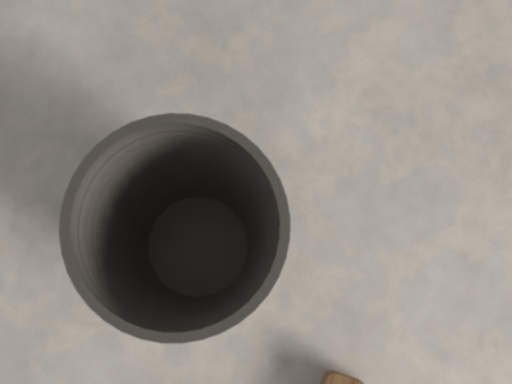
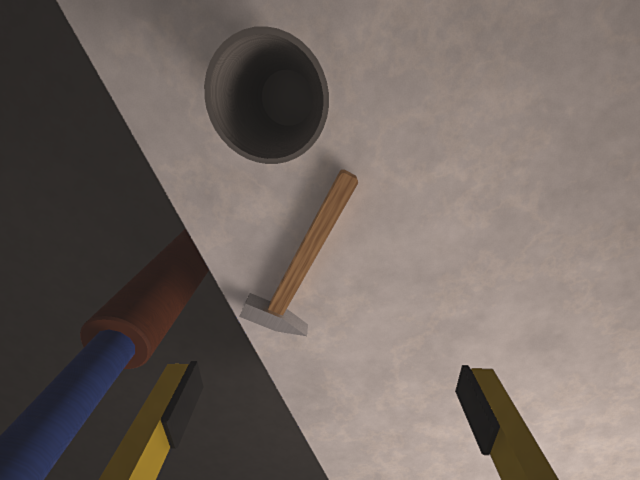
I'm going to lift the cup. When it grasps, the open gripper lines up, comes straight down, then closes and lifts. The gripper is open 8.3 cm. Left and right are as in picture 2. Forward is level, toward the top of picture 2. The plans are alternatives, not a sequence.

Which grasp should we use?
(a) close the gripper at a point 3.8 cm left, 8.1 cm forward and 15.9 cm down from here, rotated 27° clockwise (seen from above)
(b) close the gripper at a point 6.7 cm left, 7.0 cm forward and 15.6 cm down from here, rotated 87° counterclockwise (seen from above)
(a)

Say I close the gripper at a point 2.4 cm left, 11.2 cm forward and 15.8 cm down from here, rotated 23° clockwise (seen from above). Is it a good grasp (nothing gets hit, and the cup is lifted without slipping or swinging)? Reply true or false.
false

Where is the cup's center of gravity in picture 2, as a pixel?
[279, 99]
